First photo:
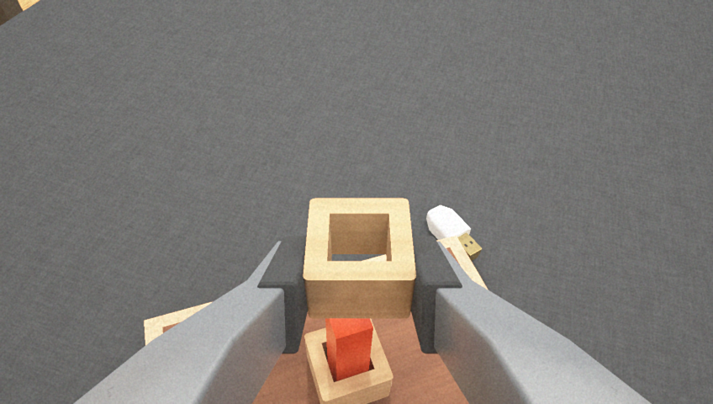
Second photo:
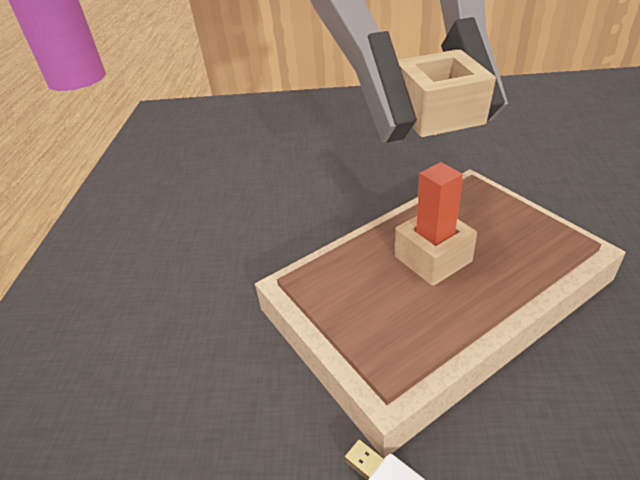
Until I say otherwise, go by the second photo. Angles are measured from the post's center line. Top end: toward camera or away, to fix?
away
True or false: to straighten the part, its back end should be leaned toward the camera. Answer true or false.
false
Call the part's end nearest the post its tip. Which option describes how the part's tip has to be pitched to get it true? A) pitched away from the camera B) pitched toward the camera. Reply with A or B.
B
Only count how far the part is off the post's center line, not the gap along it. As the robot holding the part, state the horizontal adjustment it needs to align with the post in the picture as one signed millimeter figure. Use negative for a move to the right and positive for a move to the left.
-3.1 mm
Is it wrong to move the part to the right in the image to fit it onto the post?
No
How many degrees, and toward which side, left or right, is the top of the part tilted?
3 degrees, right
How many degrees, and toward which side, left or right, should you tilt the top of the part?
3 degrees, left
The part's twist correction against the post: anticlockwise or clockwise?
The twist correction is anticlockwise.
